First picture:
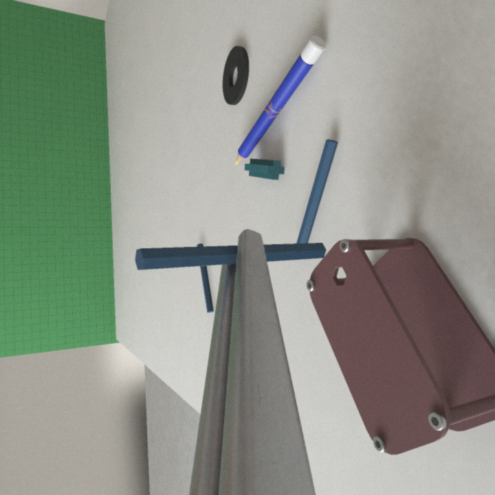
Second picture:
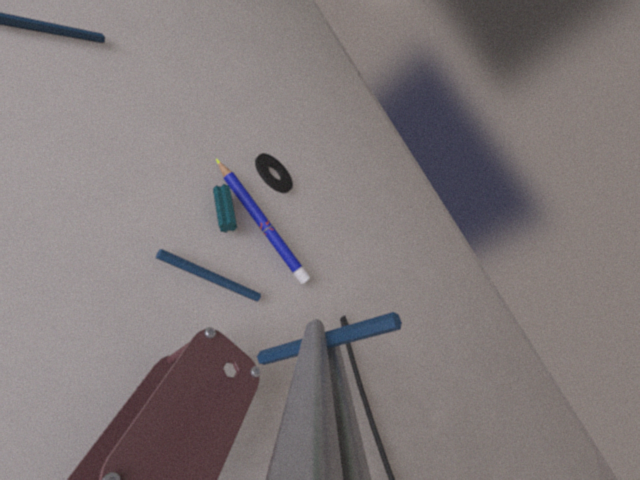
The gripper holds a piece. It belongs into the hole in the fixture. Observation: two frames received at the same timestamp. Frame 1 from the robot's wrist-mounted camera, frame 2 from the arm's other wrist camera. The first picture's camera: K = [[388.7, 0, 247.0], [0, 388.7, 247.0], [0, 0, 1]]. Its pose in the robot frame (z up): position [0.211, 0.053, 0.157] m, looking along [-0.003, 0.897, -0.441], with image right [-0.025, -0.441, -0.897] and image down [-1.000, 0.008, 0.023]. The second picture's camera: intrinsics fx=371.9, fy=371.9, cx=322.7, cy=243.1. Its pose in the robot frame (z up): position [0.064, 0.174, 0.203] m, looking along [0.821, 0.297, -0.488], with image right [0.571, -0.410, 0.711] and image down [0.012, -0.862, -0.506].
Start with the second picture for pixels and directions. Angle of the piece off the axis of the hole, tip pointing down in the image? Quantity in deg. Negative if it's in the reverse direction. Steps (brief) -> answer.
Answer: Tip at [261, 357]
50 mm back along its center line: [335, 337]
If it were straight, that would be at [329, 319]
The difference has a component of 18.5 px down in the image
At about 2.21 px/mm, that's 18.5 / 2.21 = 8.4 mm
Its tail end leans asin(8.4 / 50) = 10° that way, so its tip points up in the image
Answer: -10
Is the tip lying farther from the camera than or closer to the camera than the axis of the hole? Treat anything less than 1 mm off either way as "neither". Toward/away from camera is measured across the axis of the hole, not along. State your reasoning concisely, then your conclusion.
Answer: The second picture: tip at [261, 357], hole at [231, 369]
The first picture: tip at [320, 250], hole at [339, 276]
Let g be the gap along the axis, d the offset away from the second picture's camera, and s the offset downward in the second picture
s ≈ 2.8 mm
In the second picture it looks 16.0 mm out along the axis: 0.64 g + 0.77 d - 0.01 s = 16.0
In the first picture it looks -11.8 mm across the axis (down is positive): -1.0 d - 0.04 s = -11.8
Solving: g = 11.0 mm, d = 11.7 mm
Answer: farther
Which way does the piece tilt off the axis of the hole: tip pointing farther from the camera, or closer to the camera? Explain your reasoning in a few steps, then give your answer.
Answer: If it were straight, the piece would be seen about 44° from end-on
It's seen about 43° from end-on
Its tail end leans 44 - 43 = 1° closer to the camera, so its tip points farther from the camera
Answer: farther
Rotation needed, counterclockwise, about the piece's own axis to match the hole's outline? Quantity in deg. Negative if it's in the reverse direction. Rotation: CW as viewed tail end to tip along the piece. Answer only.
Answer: 2
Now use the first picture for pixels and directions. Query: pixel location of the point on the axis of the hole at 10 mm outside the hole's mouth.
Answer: [321, 277]
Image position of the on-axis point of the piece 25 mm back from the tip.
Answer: [277, 252]
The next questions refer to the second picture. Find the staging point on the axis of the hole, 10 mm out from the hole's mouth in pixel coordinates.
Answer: [243, 362]
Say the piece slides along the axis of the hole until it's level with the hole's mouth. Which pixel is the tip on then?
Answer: [249, 365]
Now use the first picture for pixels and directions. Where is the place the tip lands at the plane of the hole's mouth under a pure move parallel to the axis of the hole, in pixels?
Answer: [340, 250]
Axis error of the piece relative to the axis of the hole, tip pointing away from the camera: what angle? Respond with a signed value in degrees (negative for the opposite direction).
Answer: 10
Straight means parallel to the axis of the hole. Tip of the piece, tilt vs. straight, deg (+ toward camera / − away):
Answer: -10°
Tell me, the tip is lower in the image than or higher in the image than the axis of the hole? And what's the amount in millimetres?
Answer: 11.9 mm higher
